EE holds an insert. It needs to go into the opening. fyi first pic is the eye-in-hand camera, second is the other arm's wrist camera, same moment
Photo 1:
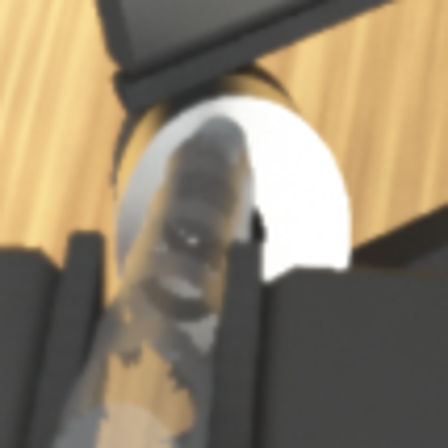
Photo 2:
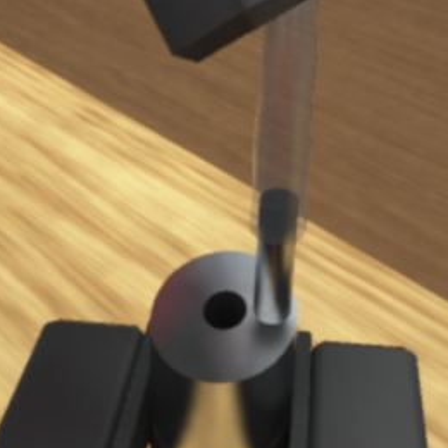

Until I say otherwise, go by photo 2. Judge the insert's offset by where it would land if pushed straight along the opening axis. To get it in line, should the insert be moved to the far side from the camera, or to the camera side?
To the far side from the camera, 1 mm.
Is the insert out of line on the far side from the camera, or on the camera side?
On the camera side, 1 mm.
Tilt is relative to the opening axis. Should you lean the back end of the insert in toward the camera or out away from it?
toward
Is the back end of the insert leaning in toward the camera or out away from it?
away
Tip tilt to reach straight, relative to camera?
9° away from the camera.
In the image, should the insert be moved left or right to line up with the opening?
Left
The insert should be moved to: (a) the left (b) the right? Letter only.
a
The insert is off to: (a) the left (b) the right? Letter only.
b
